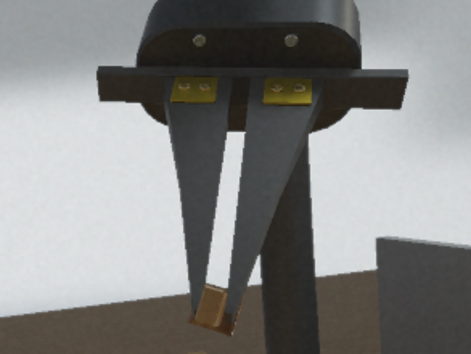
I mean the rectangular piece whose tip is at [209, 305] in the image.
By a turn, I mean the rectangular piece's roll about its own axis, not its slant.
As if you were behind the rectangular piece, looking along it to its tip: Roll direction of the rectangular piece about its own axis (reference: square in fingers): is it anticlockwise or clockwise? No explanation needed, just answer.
anticlockwise
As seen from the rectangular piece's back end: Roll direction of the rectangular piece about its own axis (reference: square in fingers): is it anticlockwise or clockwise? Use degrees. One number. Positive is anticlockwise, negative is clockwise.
11
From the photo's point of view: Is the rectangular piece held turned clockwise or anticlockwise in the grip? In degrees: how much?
clockwise, 11 deg
